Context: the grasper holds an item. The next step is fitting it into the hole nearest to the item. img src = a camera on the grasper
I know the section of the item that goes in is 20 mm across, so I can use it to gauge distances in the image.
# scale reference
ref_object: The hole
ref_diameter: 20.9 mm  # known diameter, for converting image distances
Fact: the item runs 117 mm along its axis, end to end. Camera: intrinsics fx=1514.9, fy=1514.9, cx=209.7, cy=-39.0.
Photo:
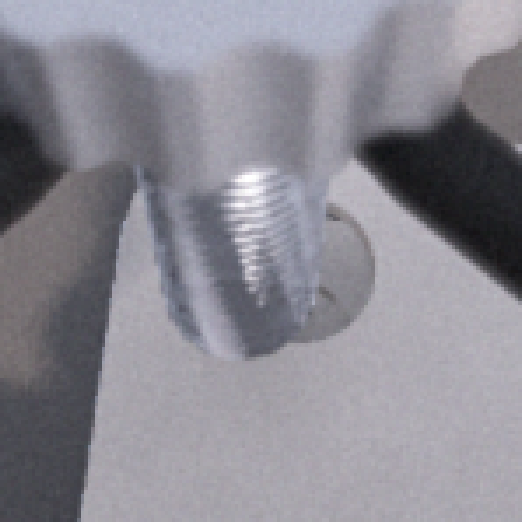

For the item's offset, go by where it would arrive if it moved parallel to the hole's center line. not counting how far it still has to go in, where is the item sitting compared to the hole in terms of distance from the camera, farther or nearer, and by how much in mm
nearer, 6.9 mm
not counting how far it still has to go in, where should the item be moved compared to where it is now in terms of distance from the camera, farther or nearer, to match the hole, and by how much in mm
farther, 6.9 mm
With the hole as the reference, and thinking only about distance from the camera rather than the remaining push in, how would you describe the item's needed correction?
Further from the camera
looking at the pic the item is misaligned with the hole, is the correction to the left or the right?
to the right
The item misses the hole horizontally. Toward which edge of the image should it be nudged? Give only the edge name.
right
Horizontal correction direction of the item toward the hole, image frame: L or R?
R
